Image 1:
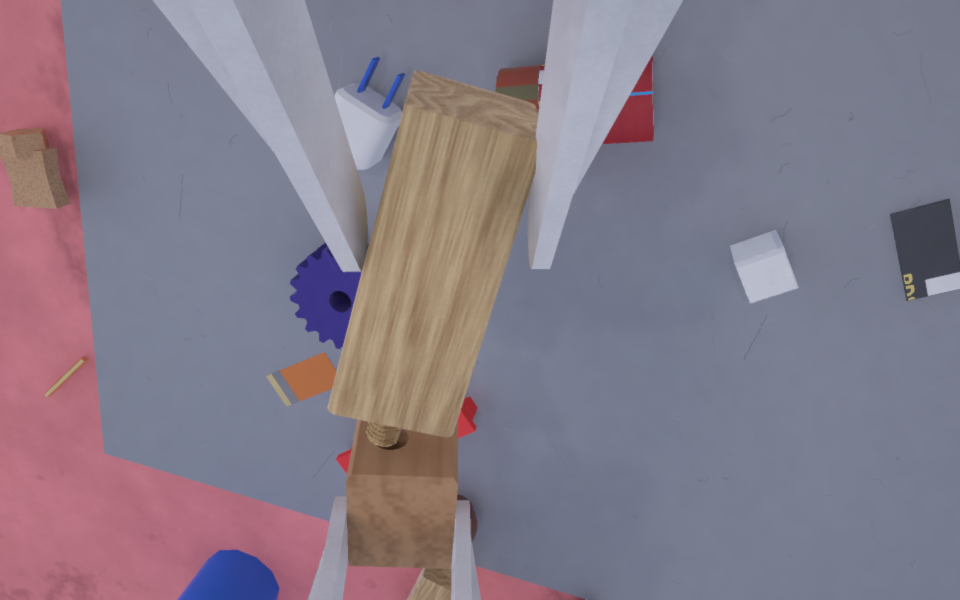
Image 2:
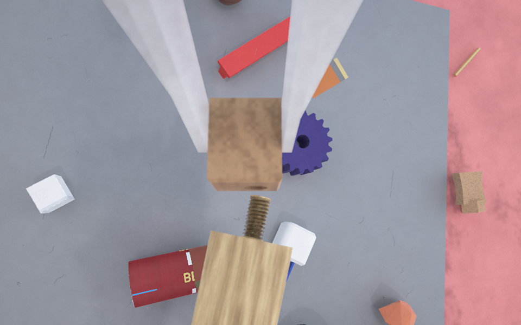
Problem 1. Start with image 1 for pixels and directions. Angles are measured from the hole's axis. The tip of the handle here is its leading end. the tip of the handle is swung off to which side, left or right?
left
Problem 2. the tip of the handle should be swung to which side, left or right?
right
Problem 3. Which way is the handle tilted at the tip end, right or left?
Left
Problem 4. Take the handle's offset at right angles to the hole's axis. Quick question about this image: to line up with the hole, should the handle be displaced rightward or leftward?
It should be displaced rightward.
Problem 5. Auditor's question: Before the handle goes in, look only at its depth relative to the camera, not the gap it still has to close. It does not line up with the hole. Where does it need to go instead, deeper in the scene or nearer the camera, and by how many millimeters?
Deeper in the scene, 3.7 mm
